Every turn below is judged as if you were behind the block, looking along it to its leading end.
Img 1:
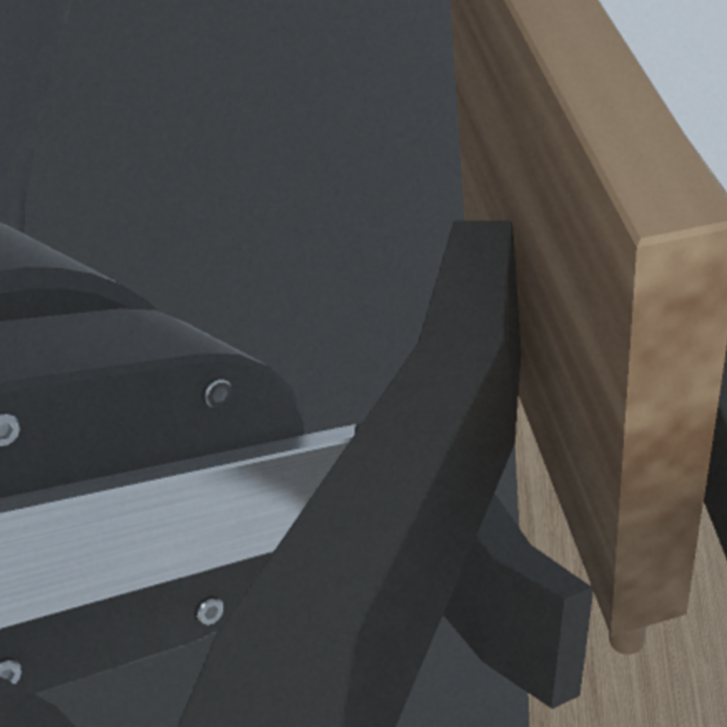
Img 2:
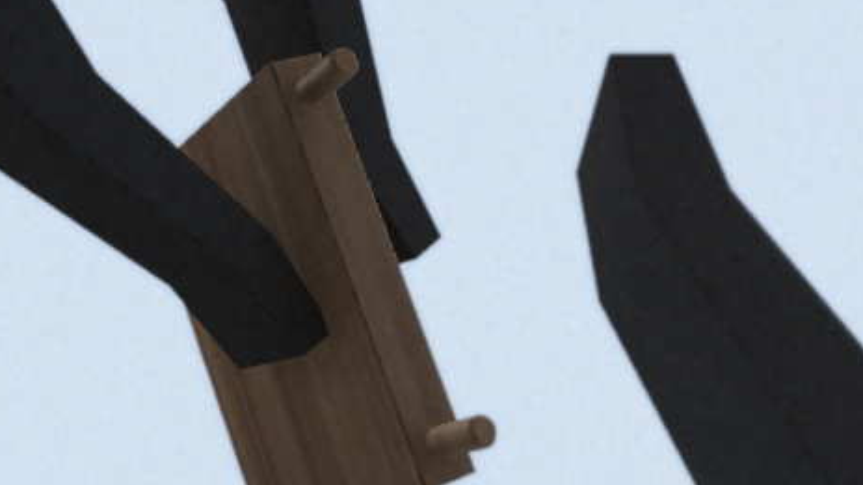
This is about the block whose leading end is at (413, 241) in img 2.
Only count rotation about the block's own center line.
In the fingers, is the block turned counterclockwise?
yes
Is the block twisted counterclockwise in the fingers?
yes
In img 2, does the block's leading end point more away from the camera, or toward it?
toward
